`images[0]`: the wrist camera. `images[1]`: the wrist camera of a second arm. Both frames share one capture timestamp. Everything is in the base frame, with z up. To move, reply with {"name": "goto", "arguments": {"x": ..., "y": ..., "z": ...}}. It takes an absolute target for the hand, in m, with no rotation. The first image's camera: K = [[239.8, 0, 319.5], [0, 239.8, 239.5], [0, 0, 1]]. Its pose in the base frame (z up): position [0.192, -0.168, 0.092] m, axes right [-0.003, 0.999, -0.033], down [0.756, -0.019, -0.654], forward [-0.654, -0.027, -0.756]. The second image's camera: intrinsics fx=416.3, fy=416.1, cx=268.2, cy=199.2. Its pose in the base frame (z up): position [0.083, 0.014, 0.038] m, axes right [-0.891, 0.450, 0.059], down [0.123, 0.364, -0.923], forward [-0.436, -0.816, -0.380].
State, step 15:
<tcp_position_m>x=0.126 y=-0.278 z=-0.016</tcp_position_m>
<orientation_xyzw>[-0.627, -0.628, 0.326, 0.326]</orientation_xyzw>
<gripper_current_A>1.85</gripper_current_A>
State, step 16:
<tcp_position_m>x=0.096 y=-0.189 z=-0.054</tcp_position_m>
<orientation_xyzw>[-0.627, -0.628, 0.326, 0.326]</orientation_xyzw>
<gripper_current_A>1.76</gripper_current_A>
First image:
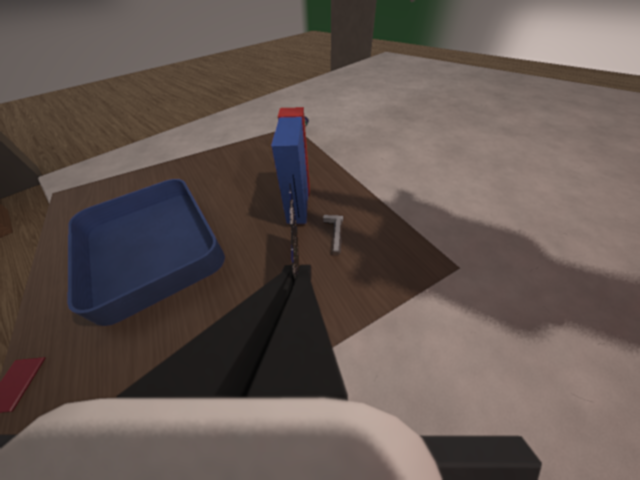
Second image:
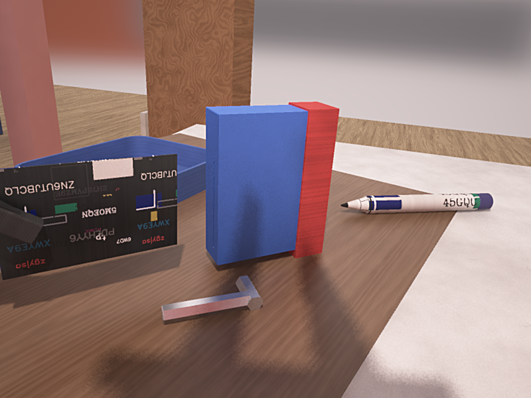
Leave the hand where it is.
{"name": "goto", "arguments": {"x": 0.096, "y": -0.189, "z": -0.054}}
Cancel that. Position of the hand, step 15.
x=0.126 y=-0.278 z=-0.016
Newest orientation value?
[-0.627, -0.628, 0.326, 0.326]
